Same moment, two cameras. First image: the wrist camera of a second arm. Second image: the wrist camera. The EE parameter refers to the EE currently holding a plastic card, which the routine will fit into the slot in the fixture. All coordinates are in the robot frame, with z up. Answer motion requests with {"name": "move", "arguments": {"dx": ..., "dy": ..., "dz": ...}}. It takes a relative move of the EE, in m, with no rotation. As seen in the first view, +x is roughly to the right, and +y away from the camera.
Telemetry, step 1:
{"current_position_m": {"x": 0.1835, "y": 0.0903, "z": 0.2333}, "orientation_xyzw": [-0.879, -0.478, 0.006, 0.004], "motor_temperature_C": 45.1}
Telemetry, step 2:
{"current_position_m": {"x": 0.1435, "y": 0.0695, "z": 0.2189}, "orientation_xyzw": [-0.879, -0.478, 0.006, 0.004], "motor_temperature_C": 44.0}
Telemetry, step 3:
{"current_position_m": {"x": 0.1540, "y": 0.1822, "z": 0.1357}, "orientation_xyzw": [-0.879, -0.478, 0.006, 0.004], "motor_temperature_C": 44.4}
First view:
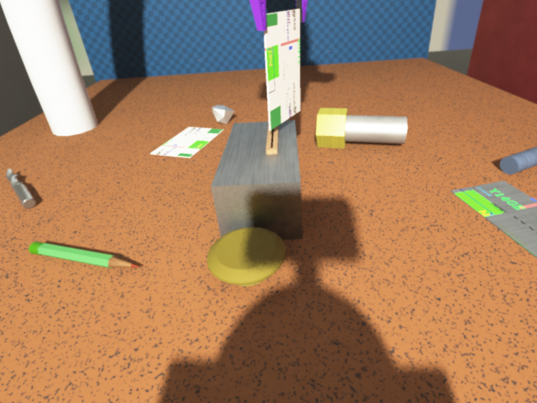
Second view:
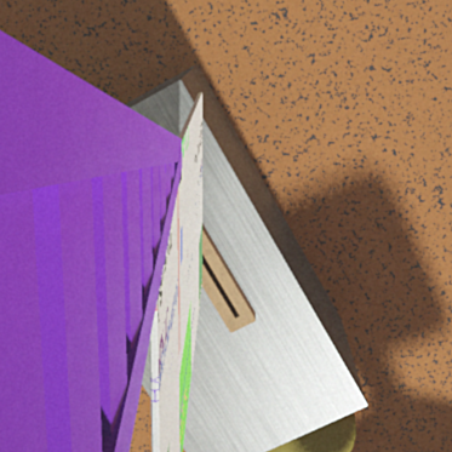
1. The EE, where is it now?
{"x": 0.1540, "y": 0.1822, "z": 0.1357}

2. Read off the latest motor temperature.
44.4 C
